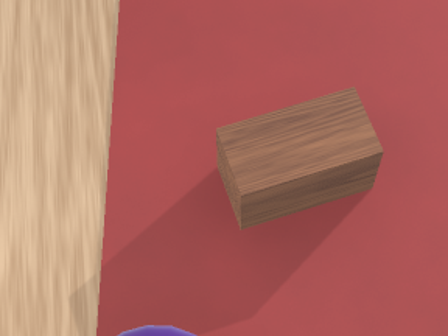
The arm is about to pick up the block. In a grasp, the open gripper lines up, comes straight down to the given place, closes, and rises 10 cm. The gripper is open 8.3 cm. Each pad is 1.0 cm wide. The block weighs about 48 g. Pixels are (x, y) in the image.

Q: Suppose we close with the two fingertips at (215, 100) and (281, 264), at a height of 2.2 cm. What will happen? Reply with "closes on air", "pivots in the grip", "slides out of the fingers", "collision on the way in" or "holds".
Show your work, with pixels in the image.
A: Way in: clear.
The fingers overlap it by 1.6 cm from their tips.
Width at the pads: 3.3 cm
Once gripped, the pads press on it head-on.
Weight: about 48 g
Center of mass: (296, 159), 2.4 cm horizontally from the middle of where it's gripped
The pads can hold that.
Answer: holds
